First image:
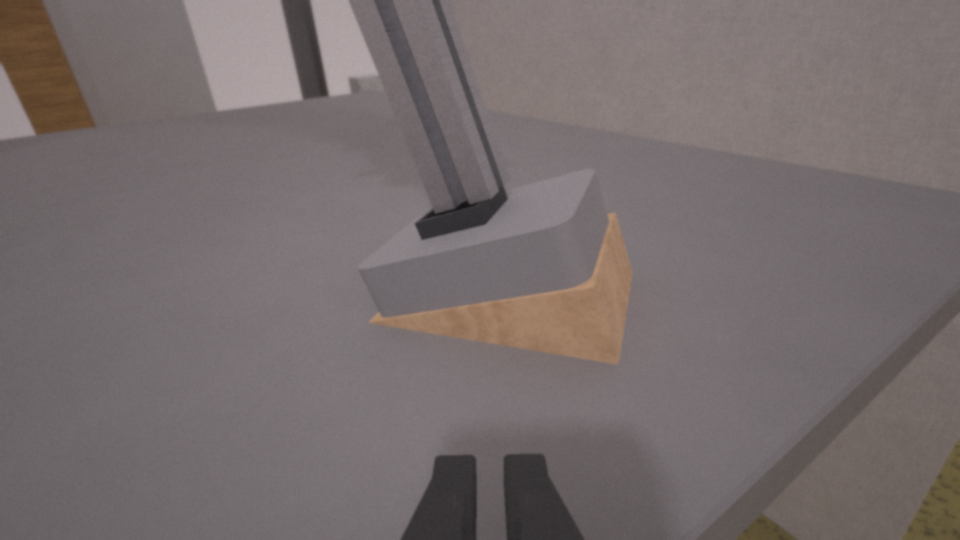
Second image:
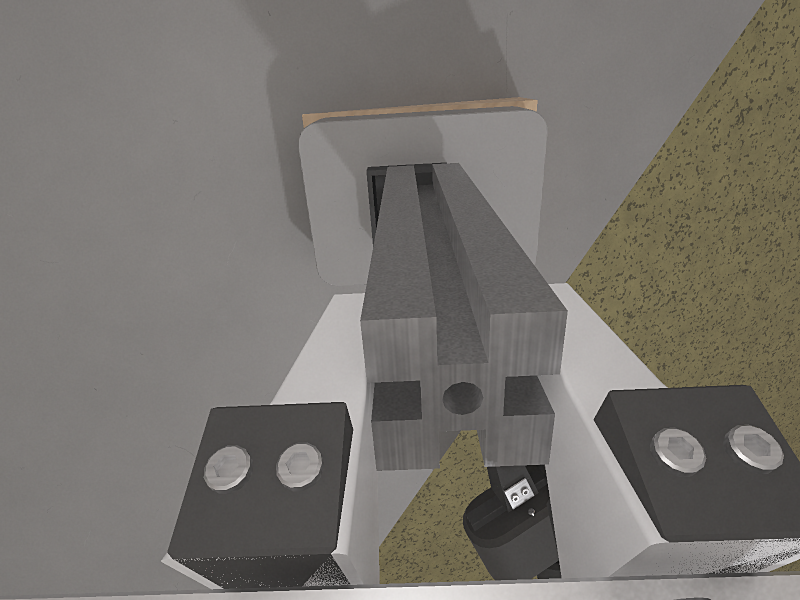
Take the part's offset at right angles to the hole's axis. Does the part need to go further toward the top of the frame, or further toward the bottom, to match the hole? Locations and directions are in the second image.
Further toward the bottom

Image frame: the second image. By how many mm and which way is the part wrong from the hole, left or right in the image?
6 mm right
